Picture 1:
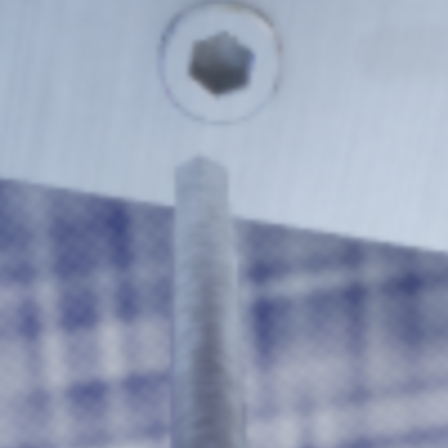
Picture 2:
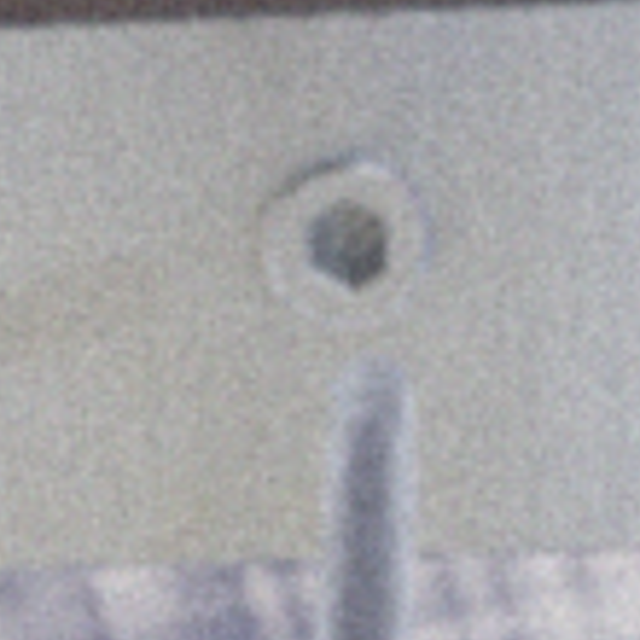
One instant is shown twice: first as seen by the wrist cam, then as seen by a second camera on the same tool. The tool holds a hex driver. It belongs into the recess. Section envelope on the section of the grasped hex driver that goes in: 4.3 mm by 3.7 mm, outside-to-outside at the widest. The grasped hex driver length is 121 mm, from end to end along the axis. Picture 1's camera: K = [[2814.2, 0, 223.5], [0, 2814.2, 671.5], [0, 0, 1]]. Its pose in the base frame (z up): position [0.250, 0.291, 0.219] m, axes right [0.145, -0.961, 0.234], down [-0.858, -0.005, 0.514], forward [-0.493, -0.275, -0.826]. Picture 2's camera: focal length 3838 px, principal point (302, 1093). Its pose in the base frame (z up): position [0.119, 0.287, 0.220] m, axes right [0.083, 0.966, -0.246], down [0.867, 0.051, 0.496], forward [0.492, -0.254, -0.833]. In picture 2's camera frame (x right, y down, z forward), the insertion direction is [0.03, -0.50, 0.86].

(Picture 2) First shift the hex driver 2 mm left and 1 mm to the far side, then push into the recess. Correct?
No. Turn the hex driver 10° clockwise, as seen from its back end. Then make that move, and guide it straight in.
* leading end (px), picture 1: (200, 182)
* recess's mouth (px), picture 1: (220, 66)
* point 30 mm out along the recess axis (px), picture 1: (228, 203)
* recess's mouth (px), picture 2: (347, 246)
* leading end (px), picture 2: (372, 388)
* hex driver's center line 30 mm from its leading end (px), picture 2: (364, 626)
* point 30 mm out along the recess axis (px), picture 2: (336, 436)
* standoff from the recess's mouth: 25 mm
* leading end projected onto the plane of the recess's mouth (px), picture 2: (378, 234)
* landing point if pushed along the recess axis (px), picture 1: (196, 70)
